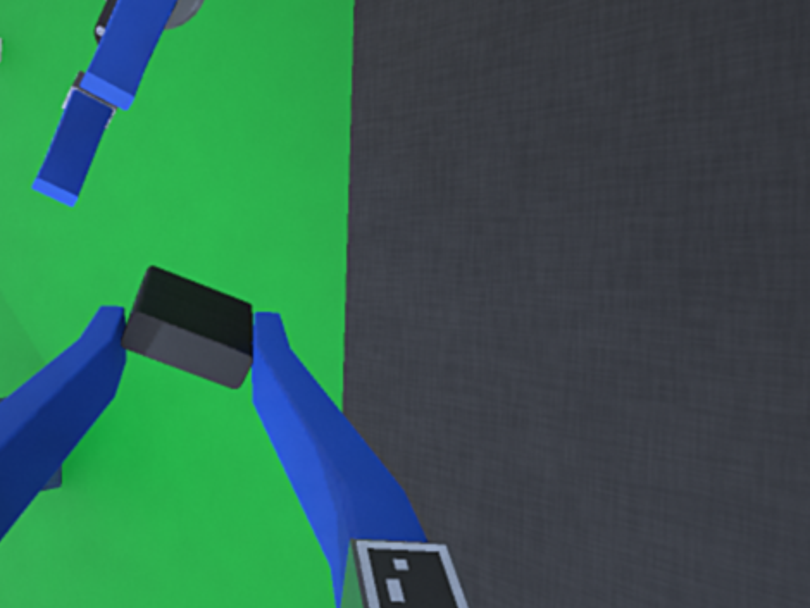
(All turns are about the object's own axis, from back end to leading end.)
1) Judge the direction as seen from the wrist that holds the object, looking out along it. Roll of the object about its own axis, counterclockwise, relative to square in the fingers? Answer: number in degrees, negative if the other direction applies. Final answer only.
-21
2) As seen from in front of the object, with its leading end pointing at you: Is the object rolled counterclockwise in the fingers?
Yes
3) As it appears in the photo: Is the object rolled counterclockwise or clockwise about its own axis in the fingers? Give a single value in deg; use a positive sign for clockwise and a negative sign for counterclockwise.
21
